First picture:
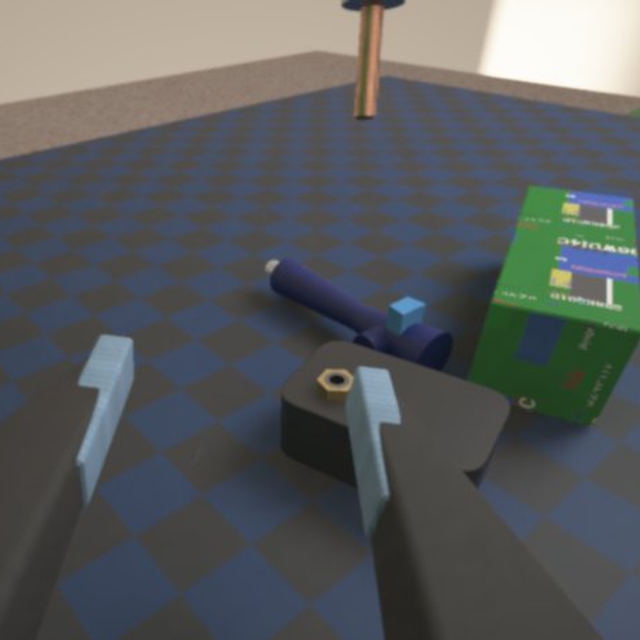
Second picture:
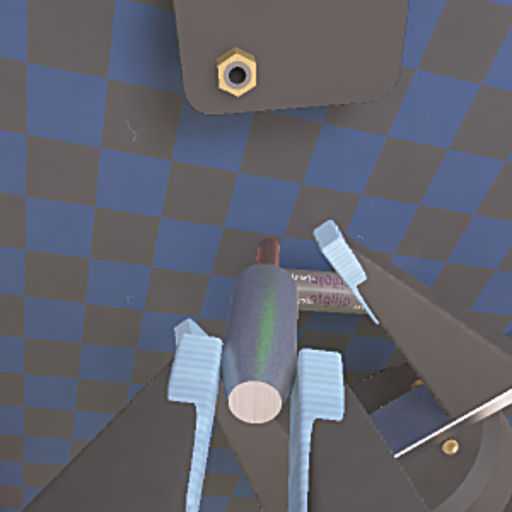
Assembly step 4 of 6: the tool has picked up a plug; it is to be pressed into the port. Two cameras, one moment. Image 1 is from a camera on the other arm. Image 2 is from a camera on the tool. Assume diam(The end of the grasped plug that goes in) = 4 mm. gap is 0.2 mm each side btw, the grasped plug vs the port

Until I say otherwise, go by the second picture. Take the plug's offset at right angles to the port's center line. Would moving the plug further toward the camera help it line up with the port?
Yes

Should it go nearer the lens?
Yes

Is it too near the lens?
No

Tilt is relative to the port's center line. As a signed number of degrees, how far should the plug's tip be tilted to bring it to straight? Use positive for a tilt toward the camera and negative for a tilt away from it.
+14.7°

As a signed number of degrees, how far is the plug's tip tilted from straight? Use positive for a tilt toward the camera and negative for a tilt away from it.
-14.7°

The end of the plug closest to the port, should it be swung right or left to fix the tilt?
It should be swung left.

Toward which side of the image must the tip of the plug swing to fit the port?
Left
